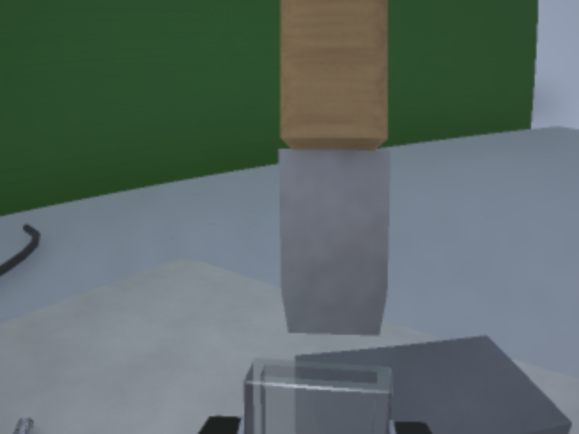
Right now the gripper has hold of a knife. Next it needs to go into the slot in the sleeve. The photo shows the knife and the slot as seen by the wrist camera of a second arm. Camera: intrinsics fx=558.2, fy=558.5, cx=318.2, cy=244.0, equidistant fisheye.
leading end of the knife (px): x=333, y=333
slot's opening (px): x=319, y=374
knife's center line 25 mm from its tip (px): x=334, y=198
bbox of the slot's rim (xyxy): [260, 364, 377, 383]
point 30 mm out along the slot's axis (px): x=324, y=227
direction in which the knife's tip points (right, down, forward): [0.00, 0.98, 0.21]
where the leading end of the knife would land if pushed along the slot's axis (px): x=331, y=386

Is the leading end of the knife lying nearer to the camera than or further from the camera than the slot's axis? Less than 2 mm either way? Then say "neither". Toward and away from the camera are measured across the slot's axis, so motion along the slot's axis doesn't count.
nearer

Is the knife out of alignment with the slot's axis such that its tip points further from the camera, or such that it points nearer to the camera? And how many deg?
2° nearer

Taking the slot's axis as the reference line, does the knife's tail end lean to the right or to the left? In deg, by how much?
2° left

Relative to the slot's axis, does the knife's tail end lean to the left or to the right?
left
